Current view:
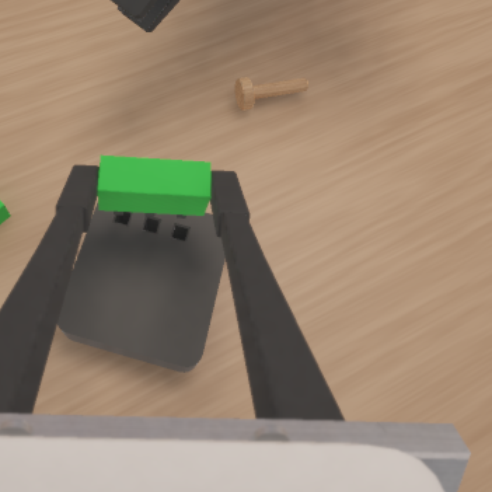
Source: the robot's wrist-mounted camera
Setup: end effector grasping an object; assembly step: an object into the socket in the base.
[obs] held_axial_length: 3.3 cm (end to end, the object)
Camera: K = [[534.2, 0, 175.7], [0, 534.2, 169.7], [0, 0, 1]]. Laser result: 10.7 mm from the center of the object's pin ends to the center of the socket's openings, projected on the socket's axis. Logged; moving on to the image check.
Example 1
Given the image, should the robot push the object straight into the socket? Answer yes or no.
No. Swing the object's top 3° to the left, pivoting on its bottom. Twist it 14° clockwise, as seen from its top. Shift the object 0.7 mm to the right and 1.0 mm nearer to the camera. Then push it straight in.
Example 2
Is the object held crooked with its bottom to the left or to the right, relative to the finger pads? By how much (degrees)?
3° left
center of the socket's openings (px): (151, 224)
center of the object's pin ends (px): (150, 212)
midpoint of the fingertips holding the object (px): (154, 179)
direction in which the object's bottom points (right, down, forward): [-0.10, 0.43, 0.90]
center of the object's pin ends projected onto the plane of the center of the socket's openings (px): (149, 222)
